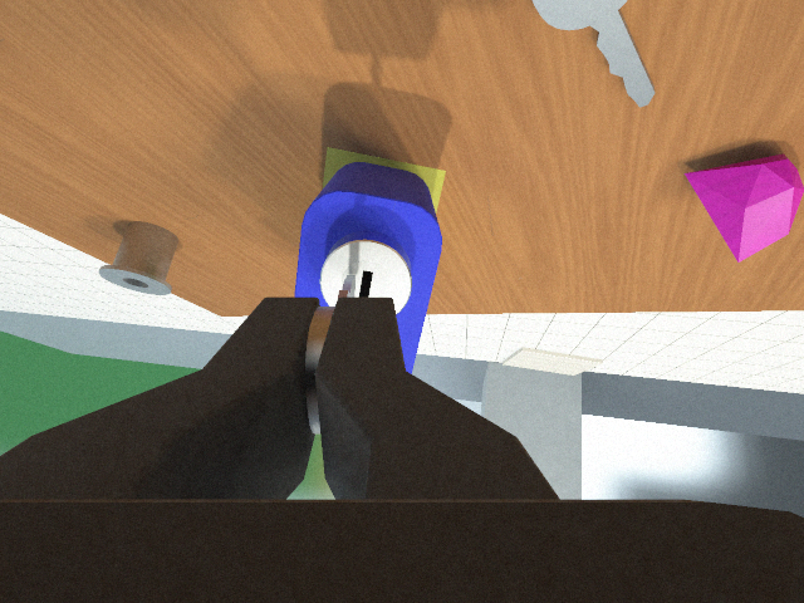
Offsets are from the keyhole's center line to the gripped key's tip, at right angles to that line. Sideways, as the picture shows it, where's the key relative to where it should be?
Too far left
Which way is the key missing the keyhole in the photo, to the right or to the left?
It's missing it to the left.
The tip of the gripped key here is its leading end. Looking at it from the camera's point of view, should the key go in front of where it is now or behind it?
behind
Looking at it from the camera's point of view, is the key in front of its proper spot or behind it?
front
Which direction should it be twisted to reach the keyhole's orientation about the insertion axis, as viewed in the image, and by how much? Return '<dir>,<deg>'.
clockwise,11
